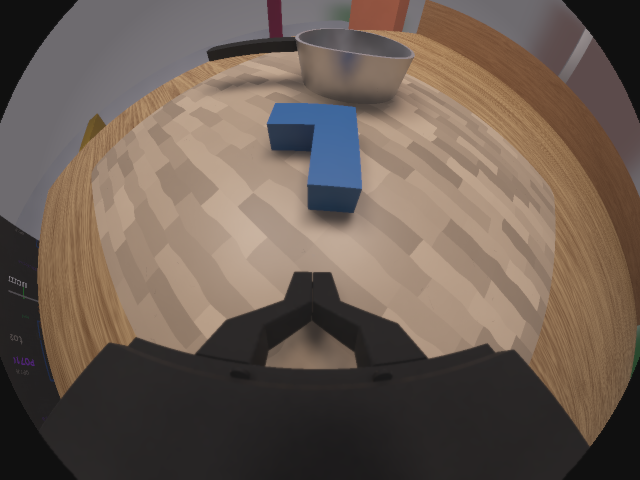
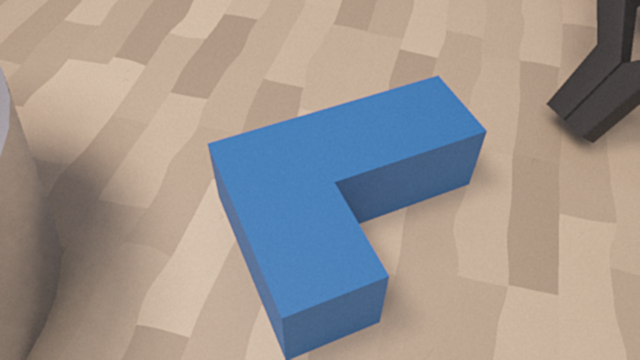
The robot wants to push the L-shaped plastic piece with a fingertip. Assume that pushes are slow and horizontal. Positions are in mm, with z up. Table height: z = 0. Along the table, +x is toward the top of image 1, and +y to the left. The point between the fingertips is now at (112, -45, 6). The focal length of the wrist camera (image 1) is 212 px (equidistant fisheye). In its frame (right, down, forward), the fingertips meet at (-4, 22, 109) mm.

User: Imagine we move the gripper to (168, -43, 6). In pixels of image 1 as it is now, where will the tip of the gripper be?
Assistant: (310, 193)

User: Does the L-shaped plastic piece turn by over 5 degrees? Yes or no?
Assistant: No
